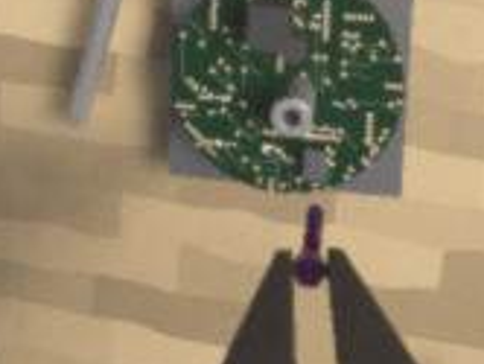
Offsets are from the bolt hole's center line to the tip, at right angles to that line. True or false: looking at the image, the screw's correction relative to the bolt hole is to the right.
False
